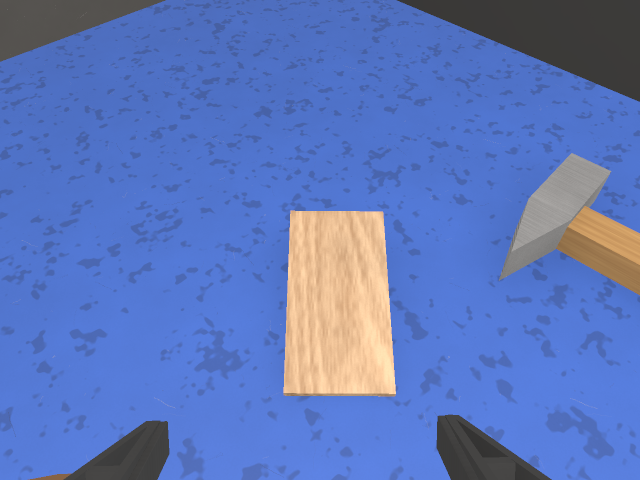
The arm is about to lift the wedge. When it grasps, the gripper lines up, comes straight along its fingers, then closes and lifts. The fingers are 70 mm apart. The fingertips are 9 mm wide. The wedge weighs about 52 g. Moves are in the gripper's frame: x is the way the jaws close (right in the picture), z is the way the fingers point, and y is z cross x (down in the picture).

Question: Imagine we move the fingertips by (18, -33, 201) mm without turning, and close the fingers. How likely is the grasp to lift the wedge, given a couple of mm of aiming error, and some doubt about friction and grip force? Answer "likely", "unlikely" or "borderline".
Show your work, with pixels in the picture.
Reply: Open fingertips: (276, 220) and (388, 219)
Their height above the table: 18 mm
Way in: clear.
The fingers overlap it by 12 mm from their tips.
Width at the pads: 57 mm
Once gripped, the pads press on it head-on.
Weight: about 52 g
Center of mass: (337, 278)
The pads can hold that.
Answer: likely
